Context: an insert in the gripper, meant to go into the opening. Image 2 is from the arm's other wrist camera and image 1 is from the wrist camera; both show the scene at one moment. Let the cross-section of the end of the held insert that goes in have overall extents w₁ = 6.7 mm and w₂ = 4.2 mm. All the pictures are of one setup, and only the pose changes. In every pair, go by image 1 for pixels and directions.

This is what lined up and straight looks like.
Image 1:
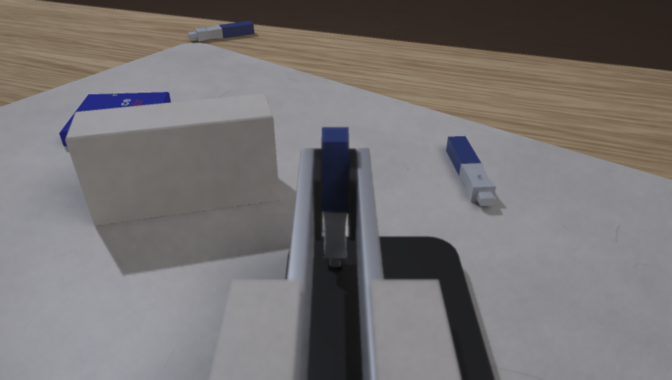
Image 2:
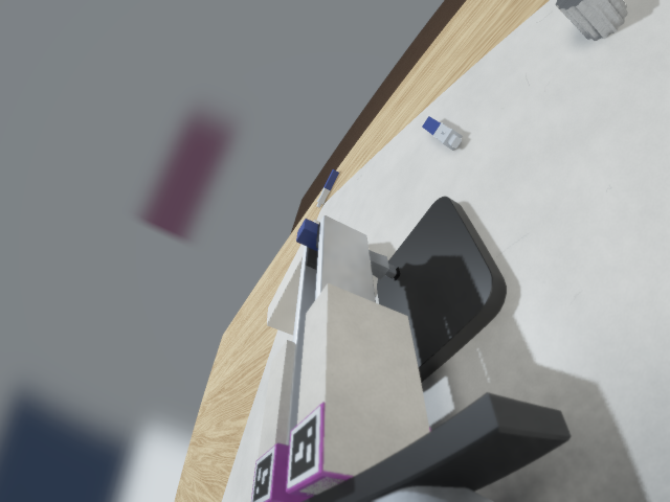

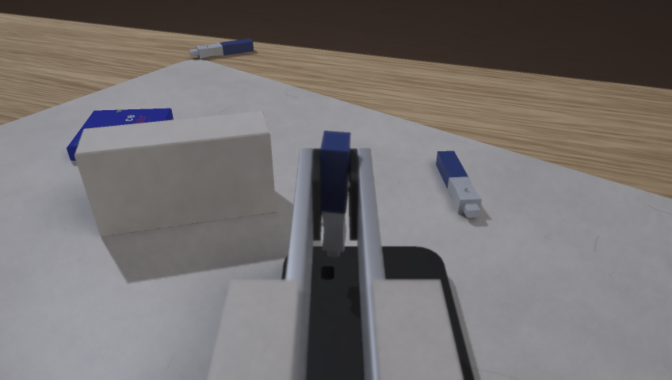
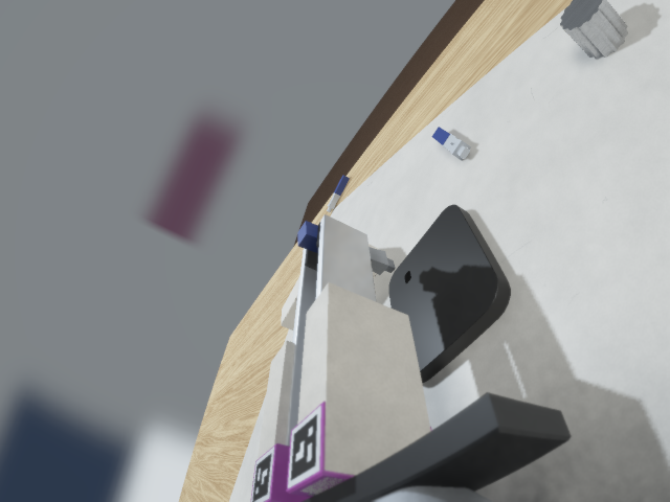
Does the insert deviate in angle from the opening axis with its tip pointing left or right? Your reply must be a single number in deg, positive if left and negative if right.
1
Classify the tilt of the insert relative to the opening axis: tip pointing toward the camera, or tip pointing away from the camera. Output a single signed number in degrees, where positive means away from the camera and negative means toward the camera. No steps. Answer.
10
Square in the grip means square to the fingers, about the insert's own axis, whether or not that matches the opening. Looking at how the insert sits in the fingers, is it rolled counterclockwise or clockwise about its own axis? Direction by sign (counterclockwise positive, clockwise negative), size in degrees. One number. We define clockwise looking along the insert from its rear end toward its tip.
-6
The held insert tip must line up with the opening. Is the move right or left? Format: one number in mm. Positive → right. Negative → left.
-2.4
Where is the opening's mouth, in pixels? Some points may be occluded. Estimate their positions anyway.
x=327, y=272

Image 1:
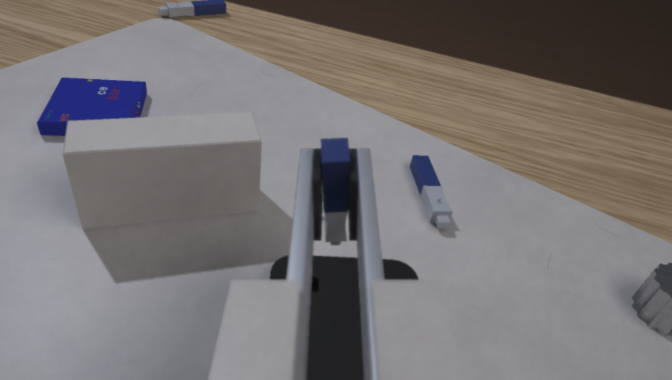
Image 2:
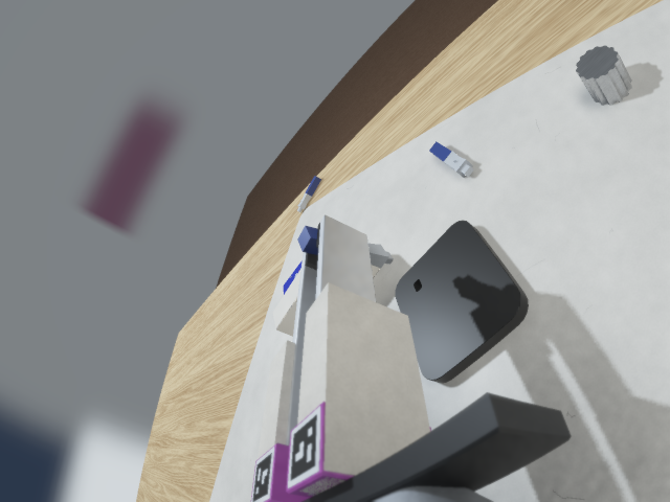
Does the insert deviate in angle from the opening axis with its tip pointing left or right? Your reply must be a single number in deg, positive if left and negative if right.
-6
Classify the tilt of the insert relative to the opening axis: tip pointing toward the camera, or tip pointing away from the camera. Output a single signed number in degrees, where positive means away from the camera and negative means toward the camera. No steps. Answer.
15
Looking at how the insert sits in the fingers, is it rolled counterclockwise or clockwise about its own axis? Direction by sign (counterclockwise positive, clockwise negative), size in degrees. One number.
3
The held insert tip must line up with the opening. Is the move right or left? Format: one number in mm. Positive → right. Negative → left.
-5.6
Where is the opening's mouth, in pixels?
x=312, y=284

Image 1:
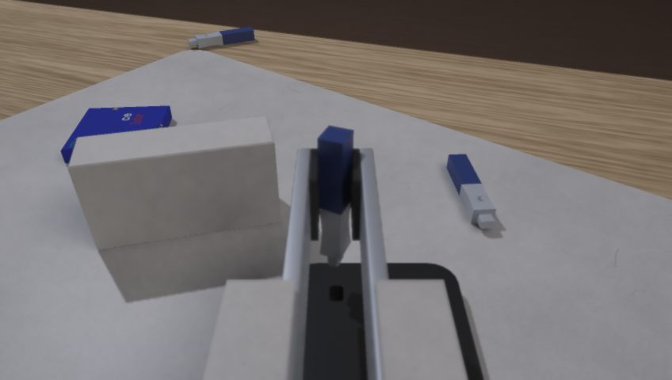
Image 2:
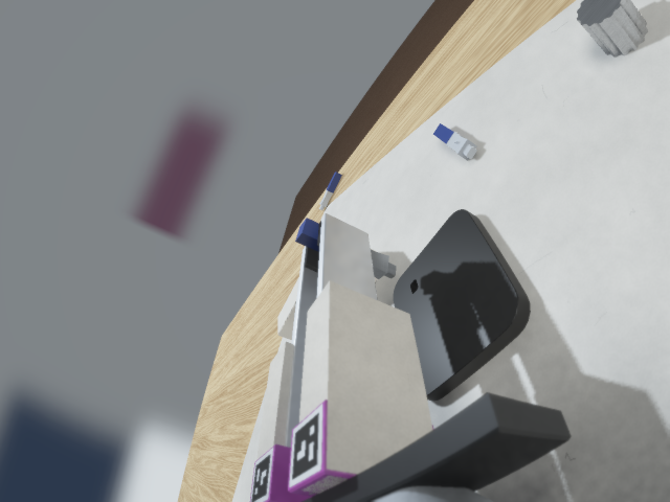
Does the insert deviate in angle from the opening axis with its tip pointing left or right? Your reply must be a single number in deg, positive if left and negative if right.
0
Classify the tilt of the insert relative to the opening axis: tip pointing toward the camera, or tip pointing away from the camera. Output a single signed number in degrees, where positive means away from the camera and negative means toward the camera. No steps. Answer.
-1
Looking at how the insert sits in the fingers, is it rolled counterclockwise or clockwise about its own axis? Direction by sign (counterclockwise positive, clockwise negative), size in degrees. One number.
-22
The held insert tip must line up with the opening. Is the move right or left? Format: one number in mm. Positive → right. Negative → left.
0.3
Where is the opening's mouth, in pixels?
x=336, y=293

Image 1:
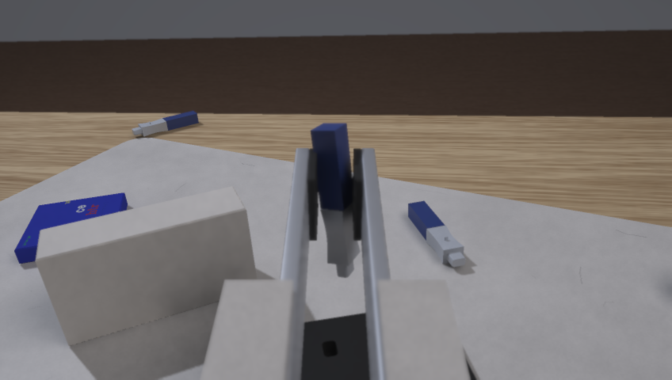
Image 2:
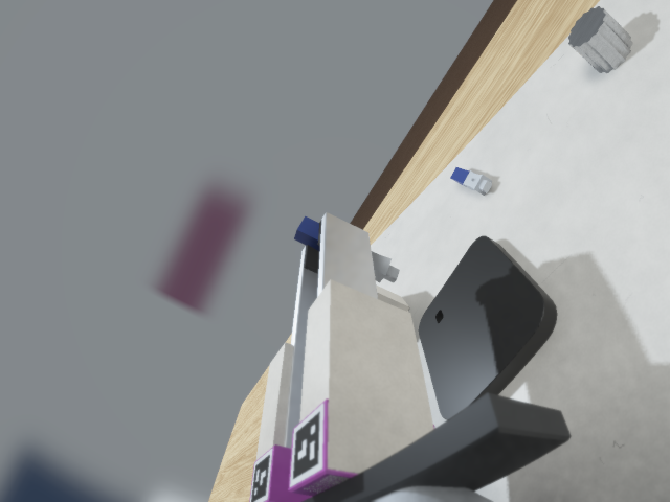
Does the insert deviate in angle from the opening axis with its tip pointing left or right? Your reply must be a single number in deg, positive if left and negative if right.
-3
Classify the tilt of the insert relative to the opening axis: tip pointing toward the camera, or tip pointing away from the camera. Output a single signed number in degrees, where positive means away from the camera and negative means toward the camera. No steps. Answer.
-8
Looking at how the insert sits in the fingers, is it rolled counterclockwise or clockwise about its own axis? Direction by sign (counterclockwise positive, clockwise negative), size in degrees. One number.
-25
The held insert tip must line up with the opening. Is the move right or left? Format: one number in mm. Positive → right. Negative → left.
-7.2
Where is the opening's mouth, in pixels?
x=330, y=348
